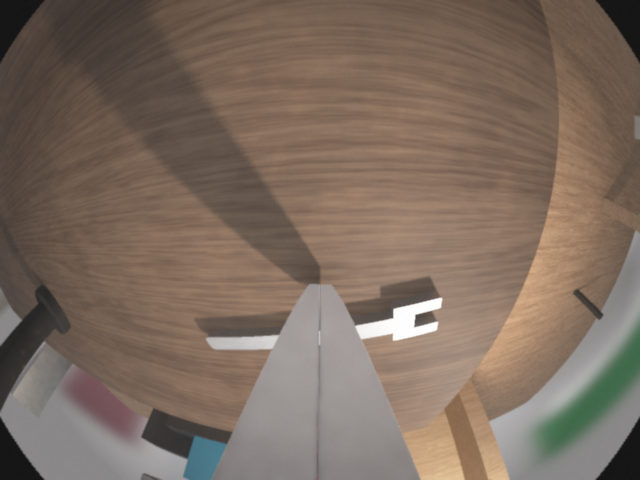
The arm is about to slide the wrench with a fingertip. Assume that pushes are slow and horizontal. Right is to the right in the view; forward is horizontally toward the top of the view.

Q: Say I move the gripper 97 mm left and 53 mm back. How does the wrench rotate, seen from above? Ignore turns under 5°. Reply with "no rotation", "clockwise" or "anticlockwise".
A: no rotation

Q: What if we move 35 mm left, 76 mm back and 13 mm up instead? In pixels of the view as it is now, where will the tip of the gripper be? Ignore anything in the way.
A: (273, 377)
